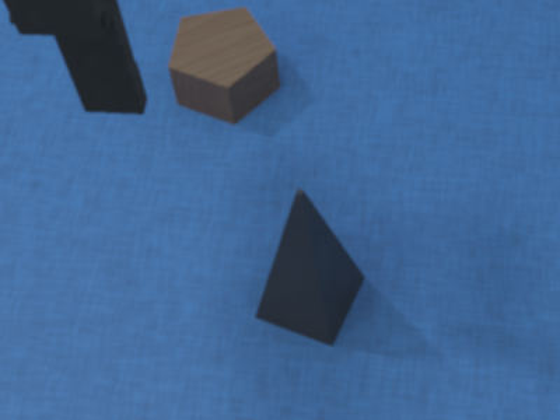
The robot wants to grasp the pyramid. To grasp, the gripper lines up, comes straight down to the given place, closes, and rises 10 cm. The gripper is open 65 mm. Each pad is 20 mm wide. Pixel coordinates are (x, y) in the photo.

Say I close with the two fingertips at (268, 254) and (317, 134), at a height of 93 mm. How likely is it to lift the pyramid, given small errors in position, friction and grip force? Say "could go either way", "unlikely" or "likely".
could go either way
